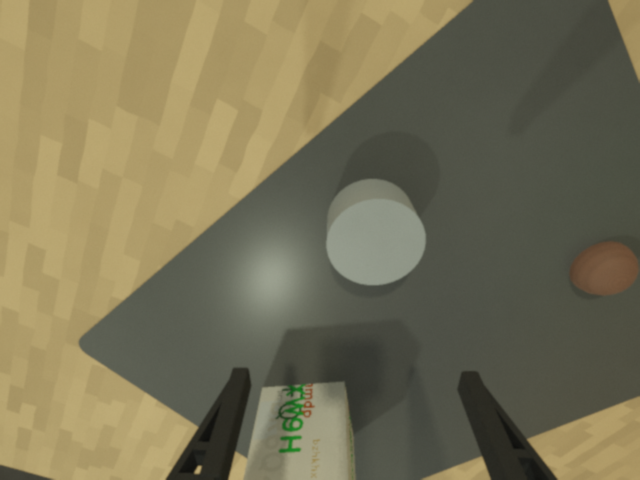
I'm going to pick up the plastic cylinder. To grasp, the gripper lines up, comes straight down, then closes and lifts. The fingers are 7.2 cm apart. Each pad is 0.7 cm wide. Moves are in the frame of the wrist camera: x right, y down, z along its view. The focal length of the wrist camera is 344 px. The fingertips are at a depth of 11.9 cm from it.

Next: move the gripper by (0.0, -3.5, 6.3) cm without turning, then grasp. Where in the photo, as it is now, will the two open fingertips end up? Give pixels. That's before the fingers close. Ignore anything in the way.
(274, 264) and (410, 264)

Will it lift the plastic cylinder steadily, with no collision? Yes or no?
No
